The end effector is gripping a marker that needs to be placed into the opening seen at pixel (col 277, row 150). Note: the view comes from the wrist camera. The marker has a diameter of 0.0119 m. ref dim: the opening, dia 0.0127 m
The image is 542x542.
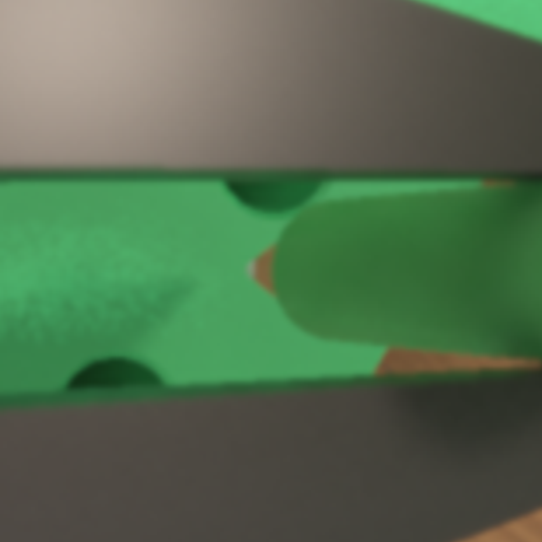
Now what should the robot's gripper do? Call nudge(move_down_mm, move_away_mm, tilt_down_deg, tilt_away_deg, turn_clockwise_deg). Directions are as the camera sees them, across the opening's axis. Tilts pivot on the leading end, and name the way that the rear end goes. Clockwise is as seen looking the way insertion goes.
nudge(-11.9, 3.7, 5, 3, 0)
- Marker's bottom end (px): (251, 269)
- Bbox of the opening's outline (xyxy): [218, 87, 334, 213]
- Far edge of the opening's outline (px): (333, 160)
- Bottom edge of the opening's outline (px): (267, 213)
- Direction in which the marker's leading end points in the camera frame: [-0.55, -0.02, 0.83]
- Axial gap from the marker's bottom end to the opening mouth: 8 mm
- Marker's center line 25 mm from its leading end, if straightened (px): (358, 295)
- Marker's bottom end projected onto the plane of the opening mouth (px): (224, 263)
